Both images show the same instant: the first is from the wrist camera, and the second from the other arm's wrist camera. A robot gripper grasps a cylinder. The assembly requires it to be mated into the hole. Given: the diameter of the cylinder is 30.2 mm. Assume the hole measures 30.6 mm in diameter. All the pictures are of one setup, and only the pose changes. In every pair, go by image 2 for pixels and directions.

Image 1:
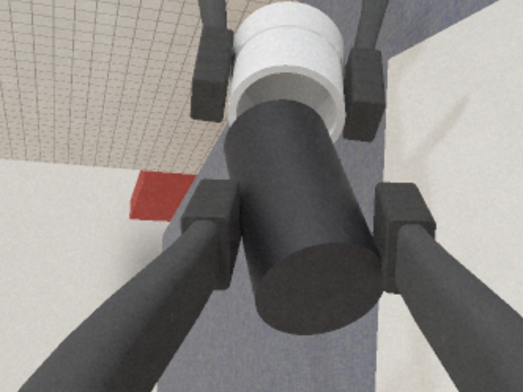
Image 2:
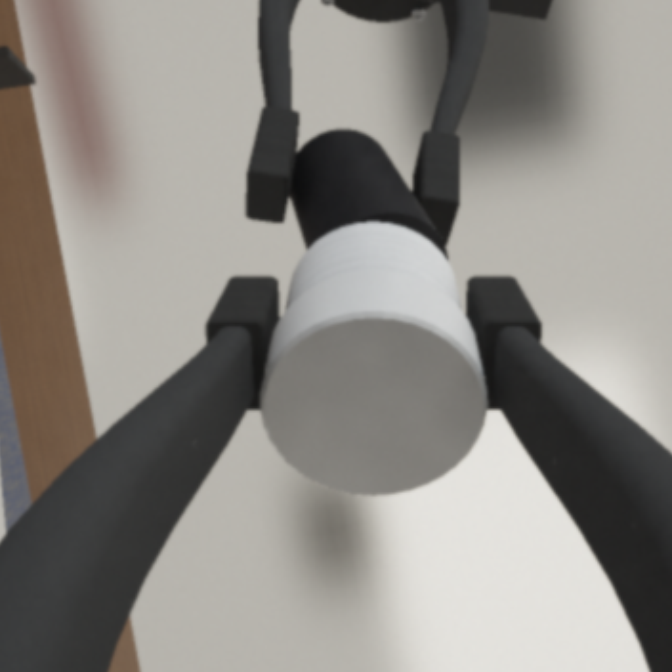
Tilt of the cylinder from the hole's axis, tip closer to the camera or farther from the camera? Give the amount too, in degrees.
farther, 2°
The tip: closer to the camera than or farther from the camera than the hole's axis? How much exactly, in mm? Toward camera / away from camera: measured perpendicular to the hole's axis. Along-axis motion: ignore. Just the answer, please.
farther, 0.9 mm
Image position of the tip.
(384, 274)

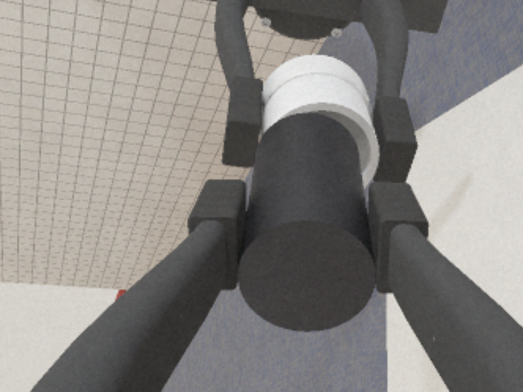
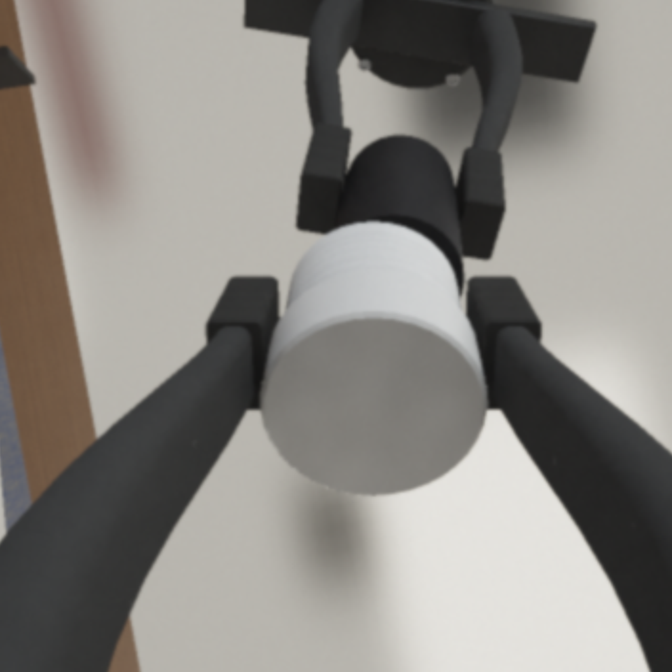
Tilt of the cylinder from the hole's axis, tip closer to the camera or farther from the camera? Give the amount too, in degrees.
closer, 1°
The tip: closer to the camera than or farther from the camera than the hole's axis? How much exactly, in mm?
closer, 1.4 mm
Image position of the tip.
(394, 279)

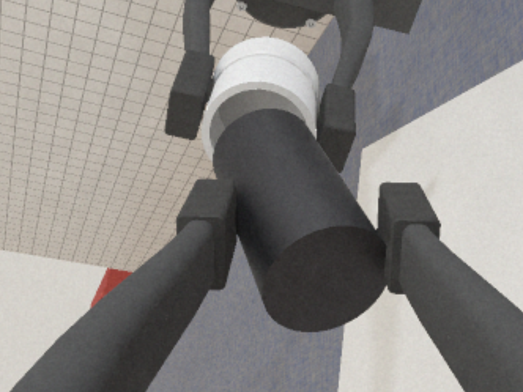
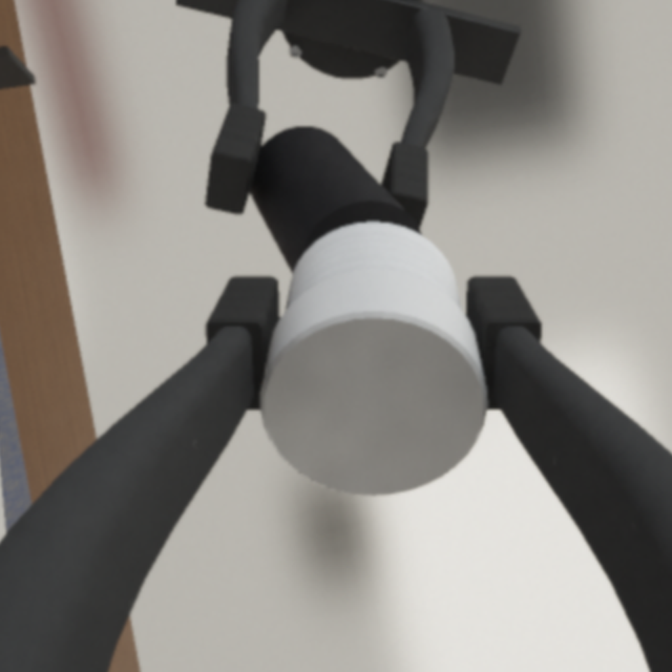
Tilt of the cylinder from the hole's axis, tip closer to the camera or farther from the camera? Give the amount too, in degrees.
0°
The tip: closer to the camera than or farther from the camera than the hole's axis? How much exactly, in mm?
closer, 1.2 mm
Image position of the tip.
(362, 263)

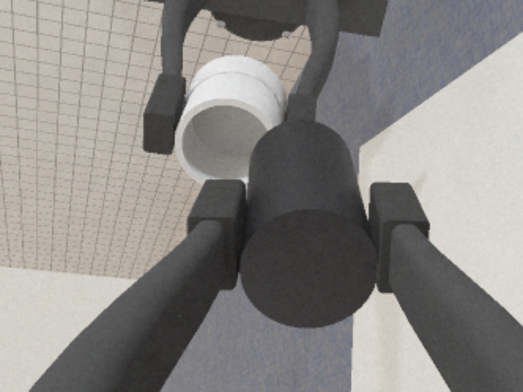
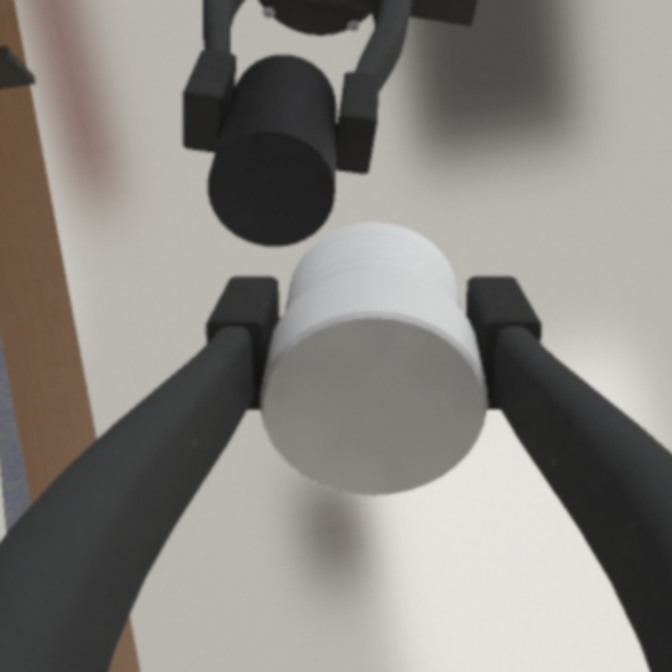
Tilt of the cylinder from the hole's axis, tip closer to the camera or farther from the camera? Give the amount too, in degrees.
farther, 5°
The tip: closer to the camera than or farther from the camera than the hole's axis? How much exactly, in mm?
closer, 8.7 mm
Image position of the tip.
(271, 191)
